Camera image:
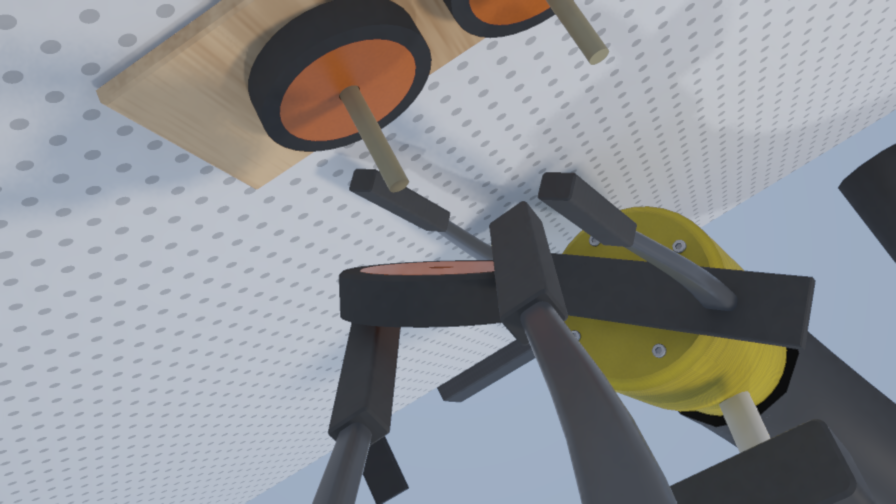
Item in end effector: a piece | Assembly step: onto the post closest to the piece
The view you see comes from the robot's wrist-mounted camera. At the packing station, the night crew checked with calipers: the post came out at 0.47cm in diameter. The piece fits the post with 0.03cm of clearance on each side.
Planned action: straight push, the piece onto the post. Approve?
No. Swing the piece's back end 26.5° to the right and 24.5° toward the viewer, pivoting on its leading end. Move the piece 1.4 mm away from the viewer. Then guide it straight on.
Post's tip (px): [399, 185]
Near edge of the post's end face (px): [397, 181]
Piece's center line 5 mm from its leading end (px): [441, 291]
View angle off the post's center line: 63.7°
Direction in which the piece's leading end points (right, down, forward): [-0.03, -1.00, -0.06]
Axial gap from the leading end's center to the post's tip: 21.4 mm
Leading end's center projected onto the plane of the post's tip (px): [396, 184]
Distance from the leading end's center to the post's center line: 1.5 mm
